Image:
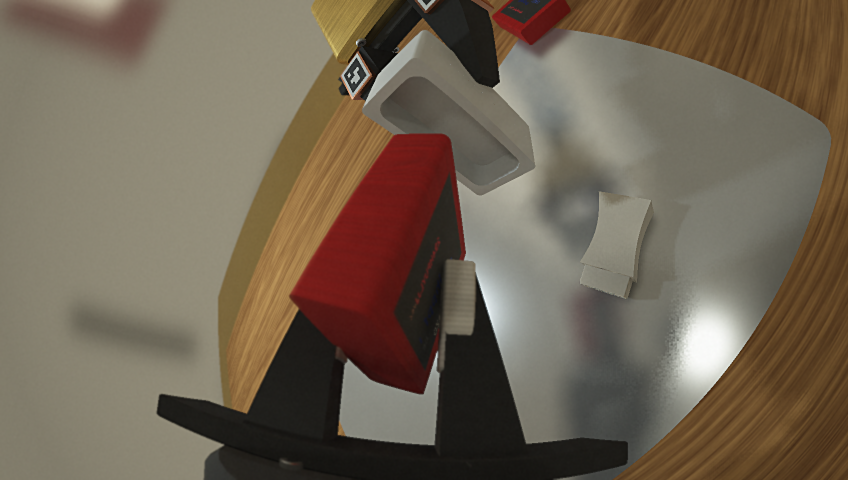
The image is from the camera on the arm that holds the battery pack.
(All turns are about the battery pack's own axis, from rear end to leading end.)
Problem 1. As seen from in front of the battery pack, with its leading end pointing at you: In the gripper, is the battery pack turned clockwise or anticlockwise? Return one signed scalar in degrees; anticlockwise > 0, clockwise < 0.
-13
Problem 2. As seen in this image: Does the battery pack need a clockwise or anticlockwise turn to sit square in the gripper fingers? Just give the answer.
Clockwise
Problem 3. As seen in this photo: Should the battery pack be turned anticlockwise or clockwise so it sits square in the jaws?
Clockwise
